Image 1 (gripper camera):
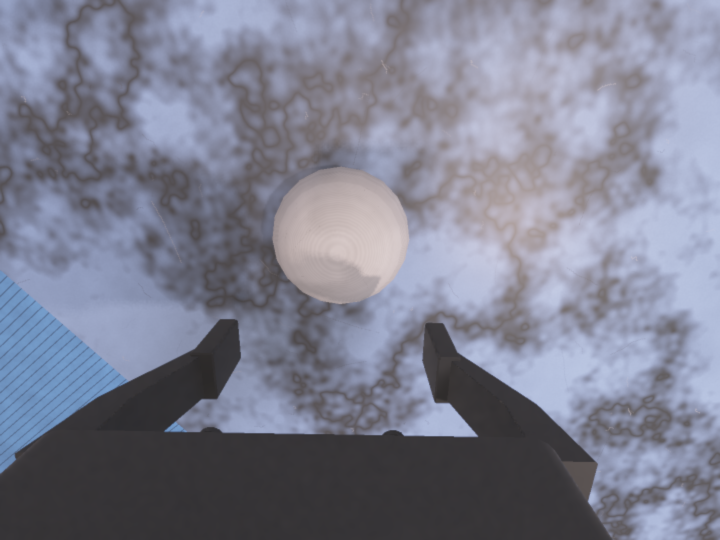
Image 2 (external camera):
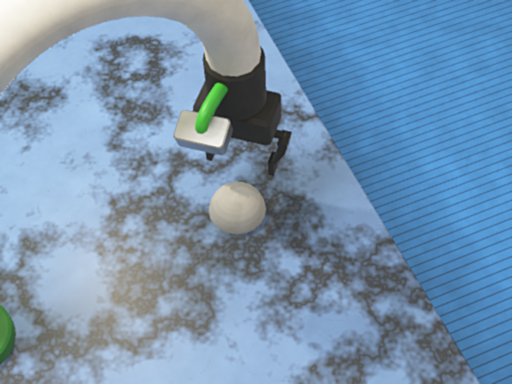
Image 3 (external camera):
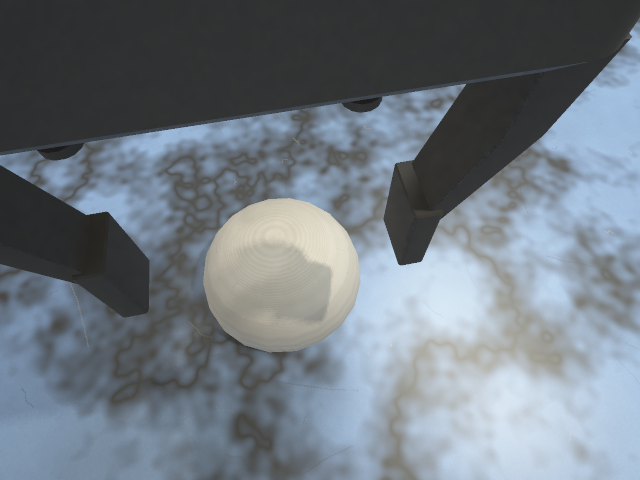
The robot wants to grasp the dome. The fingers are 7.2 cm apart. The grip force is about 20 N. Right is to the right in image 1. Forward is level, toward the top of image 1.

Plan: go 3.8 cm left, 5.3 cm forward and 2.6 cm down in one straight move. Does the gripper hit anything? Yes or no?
No
